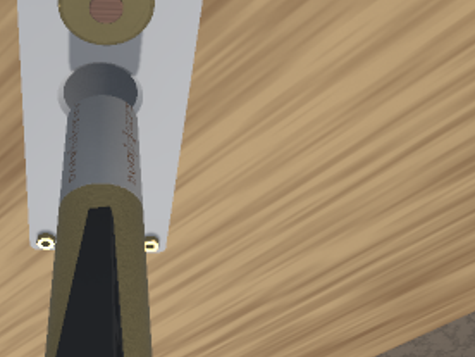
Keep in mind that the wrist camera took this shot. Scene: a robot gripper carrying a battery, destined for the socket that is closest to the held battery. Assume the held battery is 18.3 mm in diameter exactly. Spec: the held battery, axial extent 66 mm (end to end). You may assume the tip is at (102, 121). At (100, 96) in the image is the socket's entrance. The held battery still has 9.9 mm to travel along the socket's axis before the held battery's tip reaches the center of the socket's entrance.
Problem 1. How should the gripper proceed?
It's lined up and straight, so slide it straight in.
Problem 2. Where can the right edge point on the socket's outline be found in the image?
(137, 97)
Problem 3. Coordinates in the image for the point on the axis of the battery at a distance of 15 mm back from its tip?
(101, 164)
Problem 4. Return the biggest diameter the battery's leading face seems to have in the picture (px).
70 px
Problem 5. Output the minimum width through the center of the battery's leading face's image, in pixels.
53 px
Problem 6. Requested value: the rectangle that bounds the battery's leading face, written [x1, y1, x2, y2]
[67, 94, 137, 147]
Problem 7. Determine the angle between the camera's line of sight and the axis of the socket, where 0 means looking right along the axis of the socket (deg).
39°
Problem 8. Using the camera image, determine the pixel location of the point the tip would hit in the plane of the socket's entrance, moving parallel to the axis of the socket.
(102, 97)
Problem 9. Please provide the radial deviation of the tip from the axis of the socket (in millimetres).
0.7 mm
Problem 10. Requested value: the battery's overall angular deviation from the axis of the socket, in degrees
0°
